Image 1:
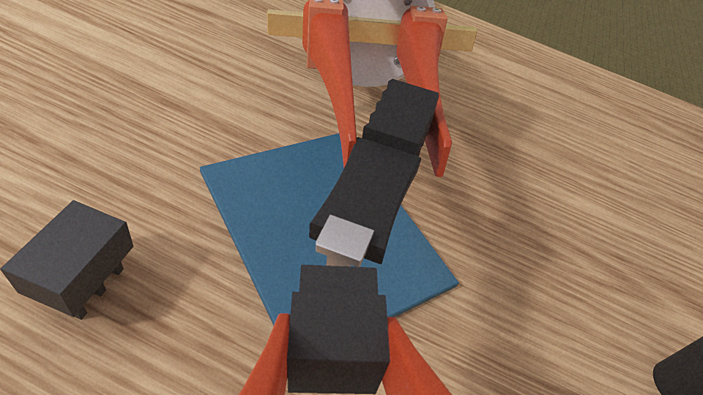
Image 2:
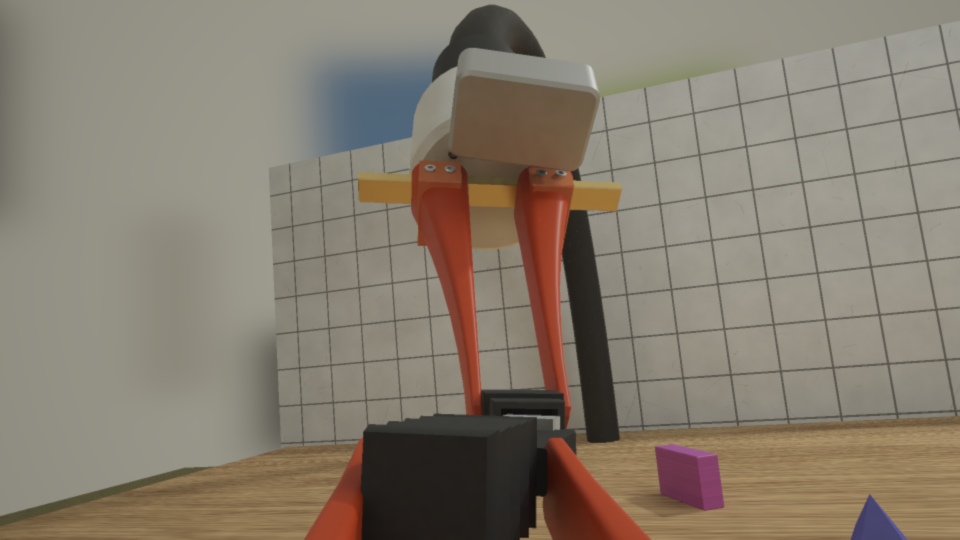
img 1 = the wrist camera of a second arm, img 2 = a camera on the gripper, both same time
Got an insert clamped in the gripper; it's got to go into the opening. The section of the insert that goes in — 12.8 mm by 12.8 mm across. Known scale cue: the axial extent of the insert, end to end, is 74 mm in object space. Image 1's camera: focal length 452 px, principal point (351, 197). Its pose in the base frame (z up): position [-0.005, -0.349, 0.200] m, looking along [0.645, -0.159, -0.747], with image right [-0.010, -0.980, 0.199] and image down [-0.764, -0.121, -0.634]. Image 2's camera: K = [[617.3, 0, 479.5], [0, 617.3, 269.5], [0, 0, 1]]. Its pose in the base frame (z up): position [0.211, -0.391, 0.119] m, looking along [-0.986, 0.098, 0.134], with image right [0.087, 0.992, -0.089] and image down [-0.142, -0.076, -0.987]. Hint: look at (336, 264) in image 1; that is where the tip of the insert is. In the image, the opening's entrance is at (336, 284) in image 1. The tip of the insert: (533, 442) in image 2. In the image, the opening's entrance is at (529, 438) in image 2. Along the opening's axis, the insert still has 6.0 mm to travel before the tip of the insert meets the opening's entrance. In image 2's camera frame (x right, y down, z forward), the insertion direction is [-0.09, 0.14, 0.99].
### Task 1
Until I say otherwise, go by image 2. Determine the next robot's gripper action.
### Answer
Tilt the insert's rear end 21° to the right, pivoting on its tip. Then push it straight in.
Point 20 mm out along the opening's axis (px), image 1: (337, 222)
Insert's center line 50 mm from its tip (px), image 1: (391, 145)
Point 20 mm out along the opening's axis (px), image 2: (544, 450)
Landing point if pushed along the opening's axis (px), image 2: (529, 439)
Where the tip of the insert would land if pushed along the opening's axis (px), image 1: (336, 284)
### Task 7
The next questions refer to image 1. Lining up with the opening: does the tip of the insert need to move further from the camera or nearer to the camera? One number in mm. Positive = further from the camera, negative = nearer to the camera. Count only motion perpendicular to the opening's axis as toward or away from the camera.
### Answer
-0.2
